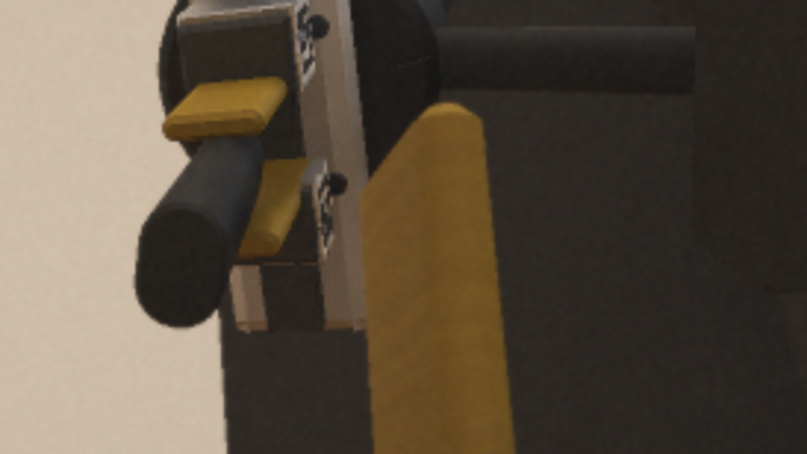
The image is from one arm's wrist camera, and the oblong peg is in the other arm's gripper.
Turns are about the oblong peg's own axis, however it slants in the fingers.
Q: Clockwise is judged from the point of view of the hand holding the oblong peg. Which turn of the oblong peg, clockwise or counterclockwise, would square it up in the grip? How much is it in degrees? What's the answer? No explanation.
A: 14° clockwise
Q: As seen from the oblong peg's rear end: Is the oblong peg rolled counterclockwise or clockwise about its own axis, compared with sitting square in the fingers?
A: Counterclockwise
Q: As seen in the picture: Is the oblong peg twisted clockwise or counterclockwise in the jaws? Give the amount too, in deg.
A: 14° clockwise
